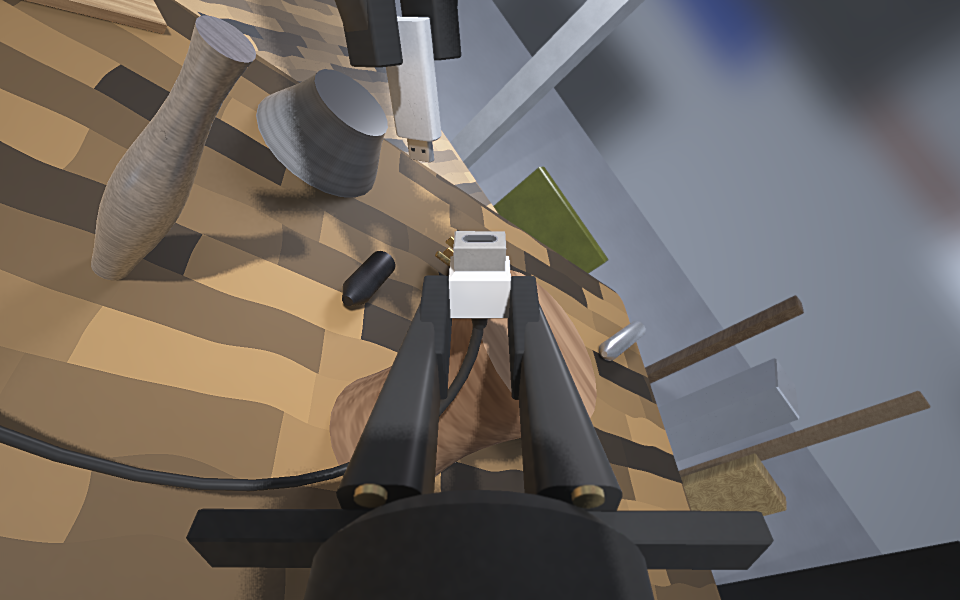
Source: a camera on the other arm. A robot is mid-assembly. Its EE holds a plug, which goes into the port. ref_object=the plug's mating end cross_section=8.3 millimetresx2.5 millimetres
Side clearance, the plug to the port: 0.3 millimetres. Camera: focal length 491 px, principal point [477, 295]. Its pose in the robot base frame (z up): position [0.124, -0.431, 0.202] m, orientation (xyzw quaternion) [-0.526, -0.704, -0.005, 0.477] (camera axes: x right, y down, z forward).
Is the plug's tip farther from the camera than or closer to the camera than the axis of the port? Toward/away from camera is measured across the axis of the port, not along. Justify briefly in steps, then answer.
Tip at [422, 159], port at [479, 238]
Gap along the axis ≈ 9.4 mm
Pushed straight in, it lands at [424, 188]
Its miss has a component of 52.1 px farther from the camera
Scale that way ≈ 1.79 px/mm
Offset = 52.1 / 1.79 = 29.1 mm
Answer: farther
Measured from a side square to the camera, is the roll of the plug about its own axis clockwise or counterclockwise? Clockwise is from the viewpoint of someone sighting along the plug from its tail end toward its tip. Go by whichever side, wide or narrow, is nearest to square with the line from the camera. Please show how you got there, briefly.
Across its tip, its midline runs from [410, 157] to [433, 161]
Square to the camera, that would run from [408, 161] to [435, 158]
So it's rolled about 35° clockwise
Answer: clockwise
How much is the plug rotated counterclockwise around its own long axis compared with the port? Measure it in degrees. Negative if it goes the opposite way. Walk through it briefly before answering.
Across its tip, its midline runs from [410, 157] to [433, 161]
Matched to the port, that would run from [408, 160] to [435, 158]
So it's rolled about 27° clockwise
Answer: -27
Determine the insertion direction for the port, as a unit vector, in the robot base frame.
[0.14, 0.67, -0.73]
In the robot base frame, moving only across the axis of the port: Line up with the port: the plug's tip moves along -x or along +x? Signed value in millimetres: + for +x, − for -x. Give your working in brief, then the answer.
Move right ≈ 15.3 mm, along [-0.06, 0.74, 0.67]
Move farther from the camera ≈ -29.2 mm, along [-0.99, 0.05, -0.14]
x: 15.3 × -0.06 + -29.2 × -0.99 = 28.0 mm
Answer: 28.0
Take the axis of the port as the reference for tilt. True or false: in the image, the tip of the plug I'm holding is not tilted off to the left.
True
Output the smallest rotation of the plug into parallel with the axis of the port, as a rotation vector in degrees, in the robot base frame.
[-3, 2, 1]
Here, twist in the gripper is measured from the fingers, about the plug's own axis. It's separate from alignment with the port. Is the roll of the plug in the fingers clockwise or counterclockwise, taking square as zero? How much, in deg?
29° counterclockwise
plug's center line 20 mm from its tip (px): [412, 89]
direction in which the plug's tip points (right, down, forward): [0.05, 0.78, 0.62]
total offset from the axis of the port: 32.9 mm
